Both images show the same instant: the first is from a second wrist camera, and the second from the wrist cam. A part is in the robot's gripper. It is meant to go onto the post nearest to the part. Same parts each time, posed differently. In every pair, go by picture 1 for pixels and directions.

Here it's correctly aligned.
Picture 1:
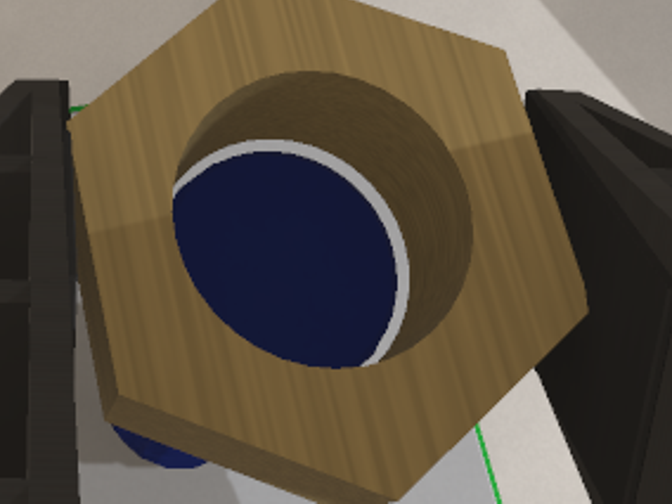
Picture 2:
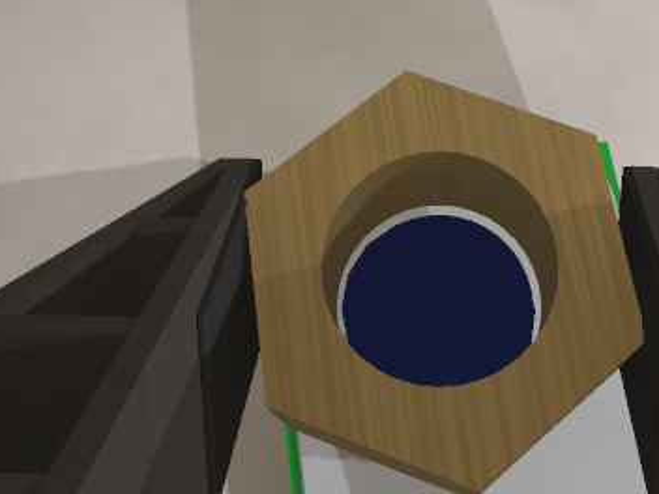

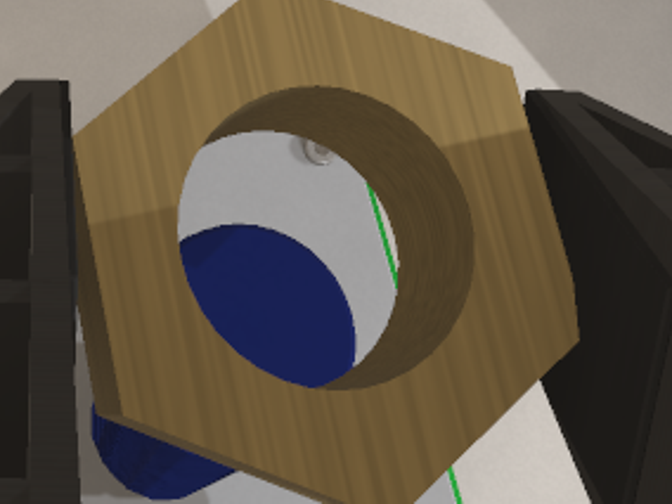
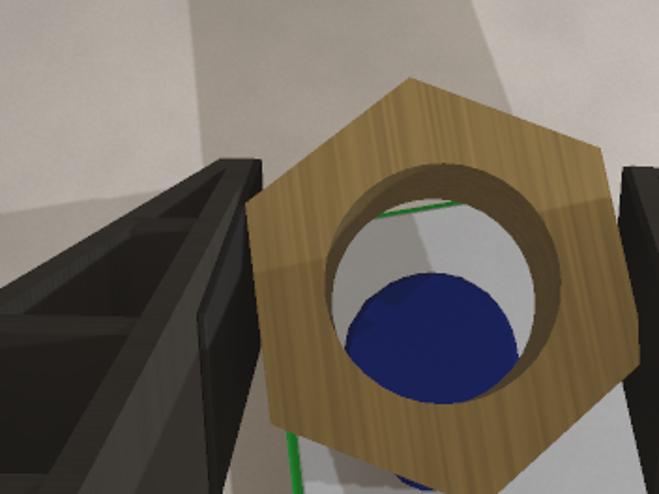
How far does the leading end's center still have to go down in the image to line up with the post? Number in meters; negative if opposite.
0.0036
